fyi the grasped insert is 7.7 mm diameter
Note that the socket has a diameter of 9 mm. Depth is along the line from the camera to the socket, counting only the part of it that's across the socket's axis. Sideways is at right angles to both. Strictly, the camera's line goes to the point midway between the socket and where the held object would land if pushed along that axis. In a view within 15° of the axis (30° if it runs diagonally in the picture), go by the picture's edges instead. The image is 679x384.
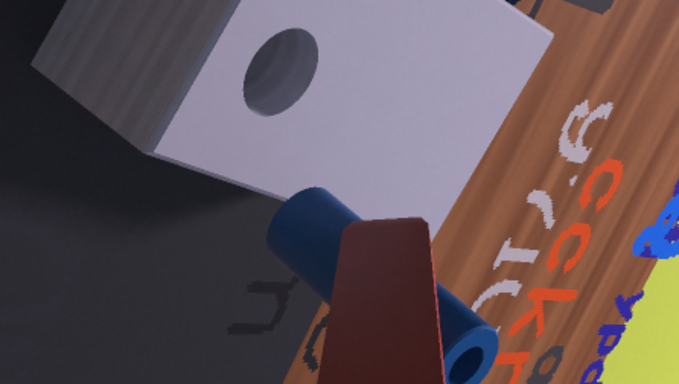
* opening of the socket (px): [281, 72]
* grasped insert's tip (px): [300, 223]
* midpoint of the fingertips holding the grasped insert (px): [397, 278]
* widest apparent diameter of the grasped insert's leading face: 84 px
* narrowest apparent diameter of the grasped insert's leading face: 51 px
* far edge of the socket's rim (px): [305, 91]
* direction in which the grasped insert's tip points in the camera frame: [-0.64, -0.48, 0.60]
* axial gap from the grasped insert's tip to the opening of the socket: 8 mm
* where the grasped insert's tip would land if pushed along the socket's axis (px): [243, 180]
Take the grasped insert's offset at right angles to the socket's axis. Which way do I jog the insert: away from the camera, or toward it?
toward
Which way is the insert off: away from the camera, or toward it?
away
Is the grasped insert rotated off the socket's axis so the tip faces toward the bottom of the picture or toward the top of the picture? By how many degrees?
3° up
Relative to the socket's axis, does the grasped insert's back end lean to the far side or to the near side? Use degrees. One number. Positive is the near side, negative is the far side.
2
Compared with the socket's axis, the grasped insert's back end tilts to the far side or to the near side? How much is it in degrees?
2° to the near side
